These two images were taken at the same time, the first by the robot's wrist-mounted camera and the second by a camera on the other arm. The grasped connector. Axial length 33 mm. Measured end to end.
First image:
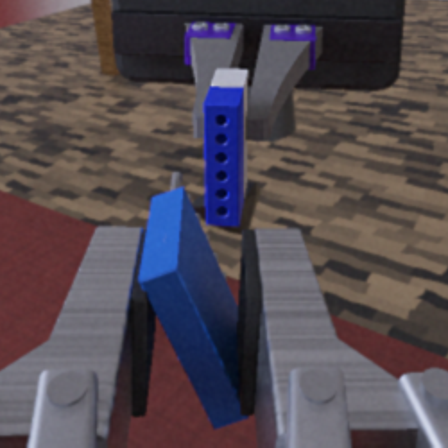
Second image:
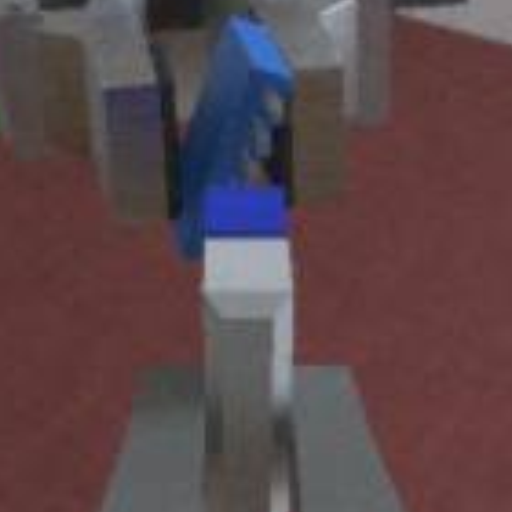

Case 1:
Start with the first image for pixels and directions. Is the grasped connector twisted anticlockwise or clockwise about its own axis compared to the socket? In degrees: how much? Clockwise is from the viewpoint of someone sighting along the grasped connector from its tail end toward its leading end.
20° anticlockwise
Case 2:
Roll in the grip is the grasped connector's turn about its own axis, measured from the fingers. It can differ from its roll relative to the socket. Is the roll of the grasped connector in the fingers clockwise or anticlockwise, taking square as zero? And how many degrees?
23° anticlockwise
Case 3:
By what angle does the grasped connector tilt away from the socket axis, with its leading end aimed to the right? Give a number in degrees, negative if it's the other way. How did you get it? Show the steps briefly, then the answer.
Leading end at (200, 227)
30 mm back along its center line: (196, 340)
If it were straight, that would be at (169, 340)
The difference has a component of 26.1 px to the right
At about 6.28 px/mm, that's 26.1 / 6.28 = 4.2 mm
Its tail end leans asin(4.2 / 30) = 8° that way, so its leading end points to the left
Final answer: -8
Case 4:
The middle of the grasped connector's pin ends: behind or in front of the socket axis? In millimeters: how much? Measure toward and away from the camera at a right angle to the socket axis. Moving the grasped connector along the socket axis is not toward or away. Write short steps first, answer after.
The first image: leading end at (200, 227), socket at (221, 167)
The second image: leading end at (246, 199), socket at (243, 316)
Let g be the gap along the axis, d the offset away from the first image's camera, and s the offset to the right in the first image
s ≈ -1.3 mm
In the first image it looks 12.6 mm out along the axis: 0.51 g + 0.86 d + 0.01 s = 12.6
In the second image it looks 15.7 mm out along the axis: 0.52 g - 0.84 d - 0.17 s = 15.7
Solving: g = 27.3 mm, d = -1.5 mm
Final answer: 1.5 mm in front
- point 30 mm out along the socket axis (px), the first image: (202, 242)
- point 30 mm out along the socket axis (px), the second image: (239, 202)
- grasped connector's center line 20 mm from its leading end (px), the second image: (224, 141)
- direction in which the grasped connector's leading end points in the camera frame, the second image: [0.14, 0.35, -0.93]
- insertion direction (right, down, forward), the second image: [0.00, 0.35, -0.94]
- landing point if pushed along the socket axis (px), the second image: (250, 302)
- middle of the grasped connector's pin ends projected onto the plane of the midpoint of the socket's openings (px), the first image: (218, 160)
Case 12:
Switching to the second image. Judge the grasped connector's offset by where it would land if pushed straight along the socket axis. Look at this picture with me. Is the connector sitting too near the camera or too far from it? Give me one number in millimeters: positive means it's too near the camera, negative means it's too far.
+1.7 mm
